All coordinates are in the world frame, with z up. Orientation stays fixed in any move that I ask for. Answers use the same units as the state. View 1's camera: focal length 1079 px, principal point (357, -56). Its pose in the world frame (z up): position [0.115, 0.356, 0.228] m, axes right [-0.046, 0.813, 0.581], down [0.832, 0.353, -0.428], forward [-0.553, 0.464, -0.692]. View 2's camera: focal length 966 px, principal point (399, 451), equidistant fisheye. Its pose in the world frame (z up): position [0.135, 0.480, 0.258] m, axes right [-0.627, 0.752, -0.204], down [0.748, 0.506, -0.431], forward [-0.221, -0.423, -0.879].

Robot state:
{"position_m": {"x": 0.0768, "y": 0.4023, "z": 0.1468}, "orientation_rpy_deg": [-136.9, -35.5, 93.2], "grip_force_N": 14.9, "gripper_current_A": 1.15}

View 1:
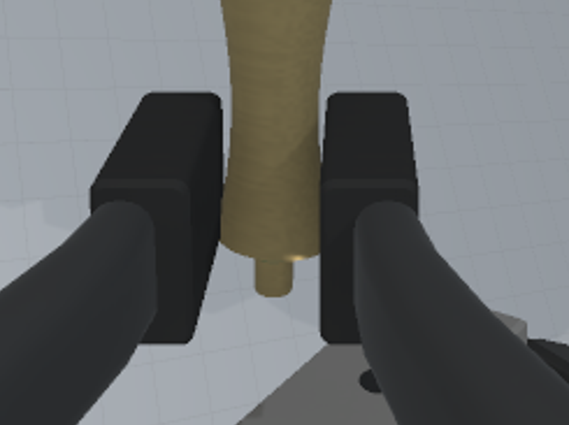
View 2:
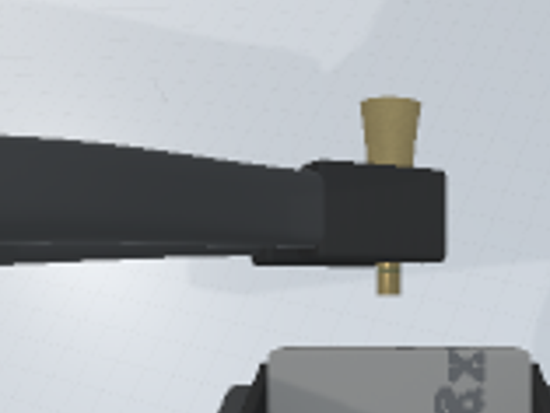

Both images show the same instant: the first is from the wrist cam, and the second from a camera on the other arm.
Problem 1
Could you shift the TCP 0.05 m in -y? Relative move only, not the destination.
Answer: {"x": 0.0000, "y": -0.0500, "z": 0.0000}
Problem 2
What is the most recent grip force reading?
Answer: 14.9 N
